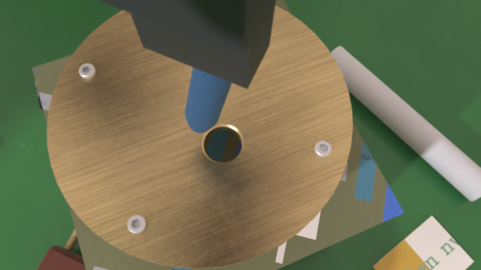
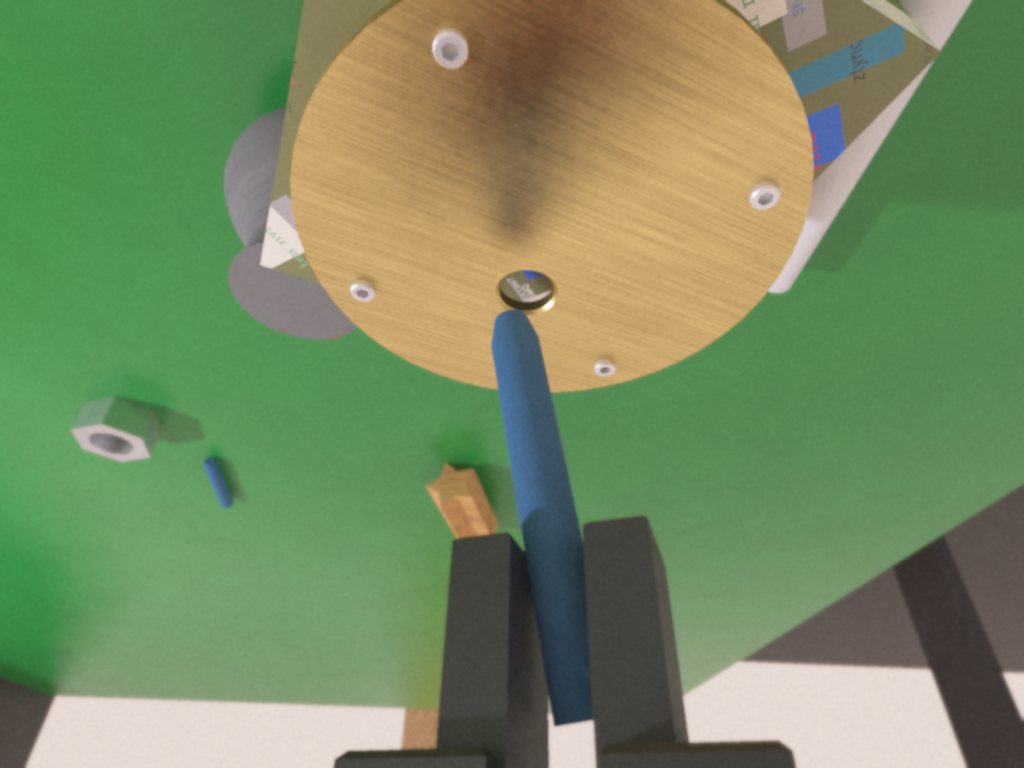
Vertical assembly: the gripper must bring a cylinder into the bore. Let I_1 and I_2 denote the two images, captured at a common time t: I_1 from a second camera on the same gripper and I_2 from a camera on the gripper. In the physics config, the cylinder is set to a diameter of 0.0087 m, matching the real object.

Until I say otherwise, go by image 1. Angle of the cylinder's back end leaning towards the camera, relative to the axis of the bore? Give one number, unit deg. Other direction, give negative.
-1
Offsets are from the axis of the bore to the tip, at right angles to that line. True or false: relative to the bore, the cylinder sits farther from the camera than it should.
True
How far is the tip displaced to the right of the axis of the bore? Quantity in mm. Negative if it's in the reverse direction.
-5.5
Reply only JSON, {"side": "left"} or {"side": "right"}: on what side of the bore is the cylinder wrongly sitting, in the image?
{"side": "left"}
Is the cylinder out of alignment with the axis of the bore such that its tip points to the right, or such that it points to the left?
Left
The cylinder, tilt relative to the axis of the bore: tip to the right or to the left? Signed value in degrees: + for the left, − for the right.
+12
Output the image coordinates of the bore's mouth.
(222, 143)
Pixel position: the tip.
(199, 122)
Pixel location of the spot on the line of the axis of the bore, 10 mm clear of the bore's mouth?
(221, 130)
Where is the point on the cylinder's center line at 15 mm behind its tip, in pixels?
(207, 94)
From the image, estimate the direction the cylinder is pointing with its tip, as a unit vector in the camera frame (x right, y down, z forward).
[-0.21, 0.39, 0.90]
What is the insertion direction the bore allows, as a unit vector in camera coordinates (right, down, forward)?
[-0.01, 0.35, 0.94]
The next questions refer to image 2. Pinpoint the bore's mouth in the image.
(526, 293)
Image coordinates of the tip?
(510, 319)
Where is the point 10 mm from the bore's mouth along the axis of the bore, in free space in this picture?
(526, 330)
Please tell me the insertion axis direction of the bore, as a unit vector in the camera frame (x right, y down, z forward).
[0.02, -0.80, 0.60]
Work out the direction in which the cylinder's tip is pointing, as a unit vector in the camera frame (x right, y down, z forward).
[-0.15, -0.85, 0.50]
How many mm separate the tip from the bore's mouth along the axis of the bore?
12.1 mm
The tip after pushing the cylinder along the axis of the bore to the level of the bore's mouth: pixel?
(511, 274)
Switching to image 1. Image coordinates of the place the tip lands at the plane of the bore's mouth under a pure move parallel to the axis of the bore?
(203, 139)
